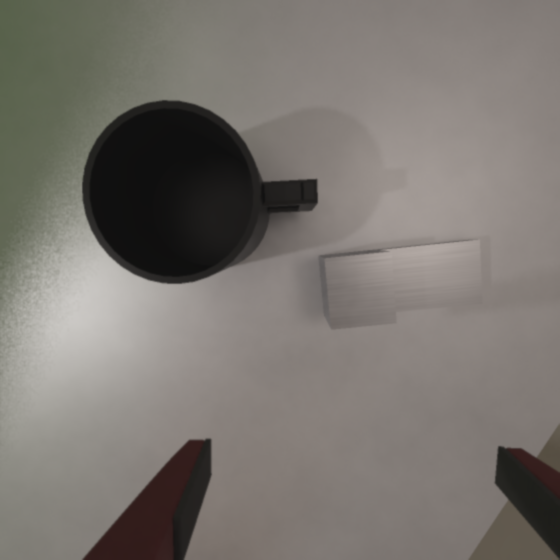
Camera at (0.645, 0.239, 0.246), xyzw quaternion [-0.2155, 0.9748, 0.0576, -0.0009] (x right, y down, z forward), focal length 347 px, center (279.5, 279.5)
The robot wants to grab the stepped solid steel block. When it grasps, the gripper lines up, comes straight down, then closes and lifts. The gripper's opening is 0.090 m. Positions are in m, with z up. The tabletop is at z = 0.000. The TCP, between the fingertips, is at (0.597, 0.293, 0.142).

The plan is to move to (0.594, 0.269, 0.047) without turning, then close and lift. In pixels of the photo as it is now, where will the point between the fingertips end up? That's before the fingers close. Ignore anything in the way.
(344, 324)

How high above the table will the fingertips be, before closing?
0.047 m

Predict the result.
The fingers miss it, and close on air.
